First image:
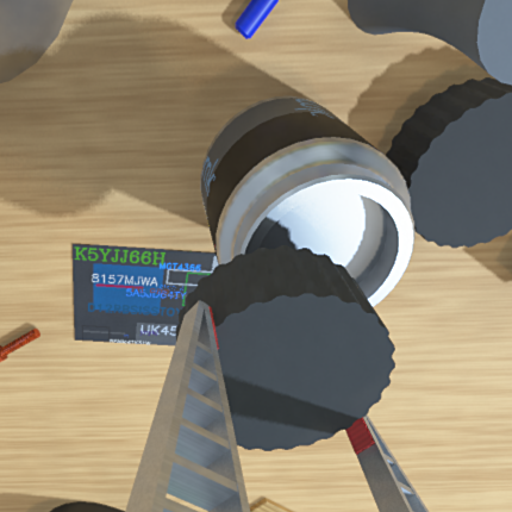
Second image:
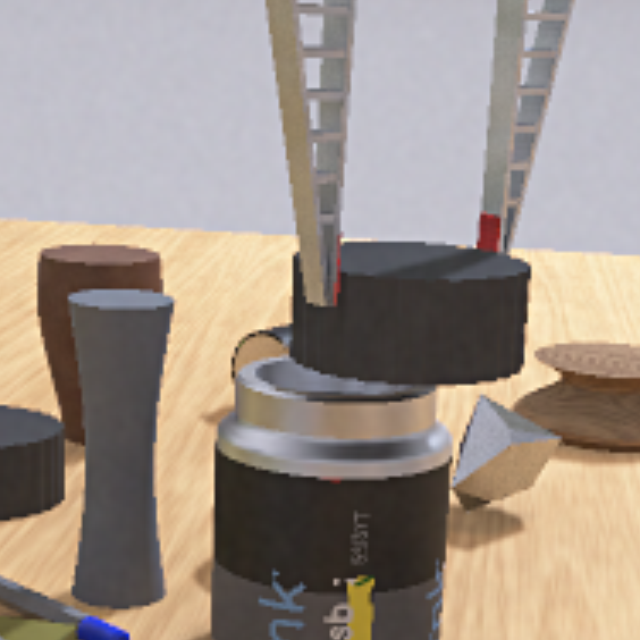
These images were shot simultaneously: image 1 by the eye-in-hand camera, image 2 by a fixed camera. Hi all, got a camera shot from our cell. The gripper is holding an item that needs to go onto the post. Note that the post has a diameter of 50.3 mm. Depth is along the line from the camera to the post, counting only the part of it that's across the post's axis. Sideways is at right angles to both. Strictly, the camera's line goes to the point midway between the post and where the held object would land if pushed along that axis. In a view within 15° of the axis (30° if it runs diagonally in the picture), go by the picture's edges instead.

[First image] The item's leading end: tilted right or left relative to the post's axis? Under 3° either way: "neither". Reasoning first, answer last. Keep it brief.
Leading end at (267, 329)
20 mm back along its center line: (282, 373)
If it were straight, that would be at (282, 373)
The difference has a component of 0.0 px left
At about 3.81 px/mm, that's 0.0 / 3.81 = 0.0 mm
Its rear end leans asin(0.0 / 20) = 0° that way
=> neither
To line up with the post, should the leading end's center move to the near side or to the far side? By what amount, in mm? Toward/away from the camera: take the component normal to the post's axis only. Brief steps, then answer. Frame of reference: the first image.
The first image: leading end at (267, 329), post at (325, 262)
The second image: leading end at (406, 359), post at (337, 375)
Let g be the gap along the axis, d the offset away from the first image's camera, and s the offset to the right in the first image
s ≈ -22.6 mm
In the first image it looks 8.6 mm out along the axis: 0.56 g + 0.82 d + 0.11 s = 8.6
In the second image it looks 4.5 mm out along the axis: 0.98 g + 0.09 d + 0.2 s = 4.5
Solving: g = 8.5 mm, d = 7.7 mm
=> 7.7 mm to the near side
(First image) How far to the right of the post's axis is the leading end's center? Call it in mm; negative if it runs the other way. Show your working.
Leading end at (267, 329), post at (325, 262)
Gap along the axis ≈ 8.5 mm
Pushed straight on, it lands at (261, 313)
Its miss has a component of 78.7 px left
Scale that way ≈ 3.48 px/mm
Offset = 78.7 / 3.48 = 22.6 mm
=> -22.6
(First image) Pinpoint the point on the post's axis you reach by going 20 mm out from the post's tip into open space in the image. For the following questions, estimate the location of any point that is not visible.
(347, 299)
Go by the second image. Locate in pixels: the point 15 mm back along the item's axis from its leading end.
(409, 296)
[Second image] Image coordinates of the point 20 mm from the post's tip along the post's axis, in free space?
(341, 295)
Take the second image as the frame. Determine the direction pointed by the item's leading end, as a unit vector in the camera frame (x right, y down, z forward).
[-0.04, 0.95, 0.31]
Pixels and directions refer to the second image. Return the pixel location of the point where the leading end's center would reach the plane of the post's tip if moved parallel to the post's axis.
(404, 394)
